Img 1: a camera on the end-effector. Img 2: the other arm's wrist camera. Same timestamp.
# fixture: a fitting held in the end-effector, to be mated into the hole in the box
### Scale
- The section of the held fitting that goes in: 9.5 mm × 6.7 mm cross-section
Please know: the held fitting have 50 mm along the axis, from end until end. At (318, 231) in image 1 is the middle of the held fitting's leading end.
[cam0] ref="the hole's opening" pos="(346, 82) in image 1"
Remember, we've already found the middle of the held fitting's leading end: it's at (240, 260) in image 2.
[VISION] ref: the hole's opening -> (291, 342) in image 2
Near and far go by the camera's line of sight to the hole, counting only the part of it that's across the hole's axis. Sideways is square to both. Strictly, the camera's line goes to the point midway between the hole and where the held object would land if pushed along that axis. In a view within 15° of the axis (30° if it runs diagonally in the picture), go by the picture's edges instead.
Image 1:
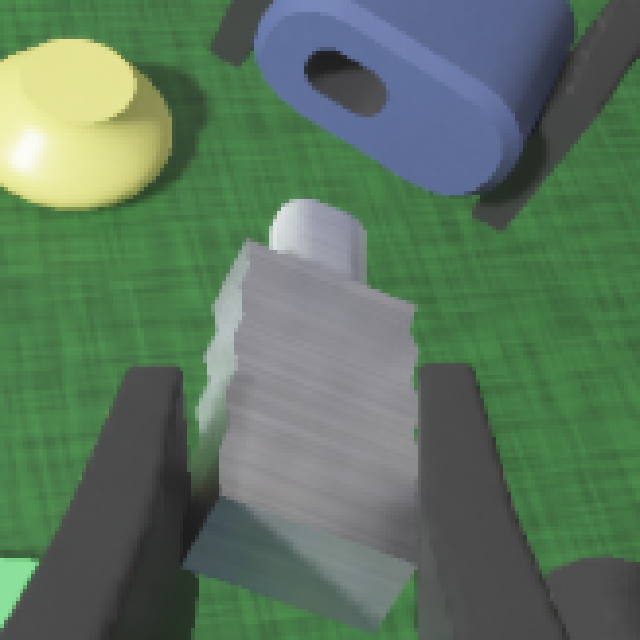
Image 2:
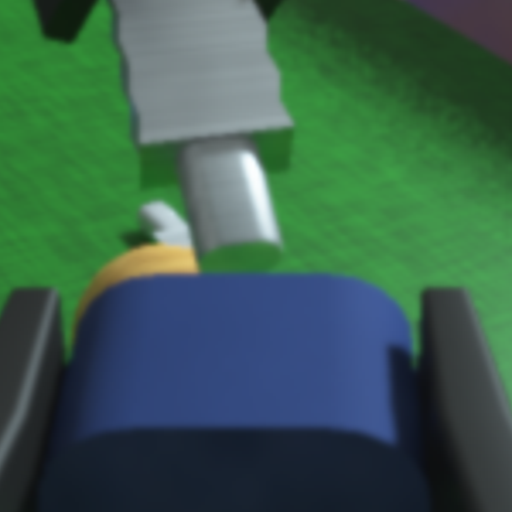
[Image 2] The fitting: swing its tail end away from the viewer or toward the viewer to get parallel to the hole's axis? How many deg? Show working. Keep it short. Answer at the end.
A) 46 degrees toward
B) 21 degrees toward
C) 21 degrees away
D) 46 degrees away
Tip at (240, 260)
30 mm back along its center line: (192, 57)
If it were straight, that would be at (249, 127)
The difference has a component of 77.9 px toward the viewer
At about 7.26 px/mm, that's 77.9 / 7.26 = 10.7 mm
Its tail end leans asin(10.7 / 30) = 21° that way, so its tip points away from the viewer
So: C

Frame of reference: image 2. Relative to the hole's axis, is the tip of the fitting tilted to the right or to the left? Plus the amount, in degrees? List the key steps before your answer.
Tip at (240, 260)
30 mm back along its center line: (192, 57)
If it were straight, that would be at (249, 127)
The difference has a component of 57.7 px to the left
At about 8.16 px/mm, that's 57.7 / 8.16 = 7.1 mm
Its tail end leans asin(7.1 / 30) = 14° that way, so its tip points to the right
So: 14 degrees right

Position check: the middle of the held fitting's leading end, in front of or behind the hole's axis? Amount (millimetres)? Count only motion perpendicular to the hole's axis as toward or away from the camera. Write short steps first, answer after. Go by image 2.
Image 2: tip at (240, 260), hole at (291, 342)
Image 1: tip at (318, 231), hole at (346, 82)
Let g be the gap along the axis, d the offset away from image 2's camera, and s the offset to the right in image 2
s ≈ -5.6 mm
In image 2 it looks 8.6 mm out along the axis: 0.6 g - 0.8 d - 0.03 s = 8.6
In image 1 it looks 14.3 mm out along the axis: 0.7 g + 0.72 d + 0.04 s = 14.3
Solving: g = 17.8 mm, d = 2.8 mm
So: 2.8 mm behind

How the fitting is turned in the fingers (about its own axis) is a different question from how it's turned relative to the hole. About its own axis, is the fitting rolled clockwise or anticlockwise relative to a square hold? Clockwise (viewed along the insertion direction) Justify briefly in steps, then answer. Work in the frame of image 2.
Across its tip, its midline runs from (198, 266) to (281, 255)
Square in the fingers, that would run from (203, 255) to (276, 265)
So it's rolled about 25° clockwise
So: clockwise

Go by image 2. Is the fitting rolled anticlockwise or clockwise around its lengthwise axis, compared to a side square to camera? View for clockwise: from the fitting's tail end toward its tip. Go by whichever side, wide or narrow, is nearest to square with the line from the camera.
anticlockwise

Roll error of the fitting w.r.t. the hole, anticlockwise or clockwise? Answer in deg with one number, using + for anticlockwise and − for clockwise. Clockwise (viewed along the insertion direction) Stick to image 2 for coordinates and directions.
2

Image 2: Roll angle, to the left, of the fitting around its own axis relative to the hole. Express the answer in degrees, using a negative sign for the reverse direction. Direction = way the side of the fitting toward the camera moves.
-2

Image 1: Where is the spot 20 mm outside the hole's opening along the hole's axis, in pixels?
(271, 200)

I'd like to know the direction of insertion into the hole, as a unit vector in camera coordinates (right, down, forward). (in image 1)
[0.36, -0.64, 0.68]

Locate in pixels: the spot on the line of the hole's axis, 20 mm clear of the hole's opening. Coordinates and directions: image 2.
(293, 229)

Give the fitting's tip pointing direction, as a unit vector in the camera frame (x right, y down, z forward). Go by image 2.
[0.22, 0.77, -0.60]

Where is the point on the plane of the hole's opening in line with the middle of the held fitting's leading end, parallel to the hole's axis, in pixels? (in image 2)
(232, 364)

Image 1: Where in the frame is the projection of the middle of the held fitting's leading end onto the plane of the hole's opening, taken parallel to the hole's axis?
(381, 124)

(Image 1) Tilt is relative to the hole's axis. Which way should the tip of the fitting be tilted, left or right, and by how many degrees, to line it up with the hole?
Right, 13 degrees

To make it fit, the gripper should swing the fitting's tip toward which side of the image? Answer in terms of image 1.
Right
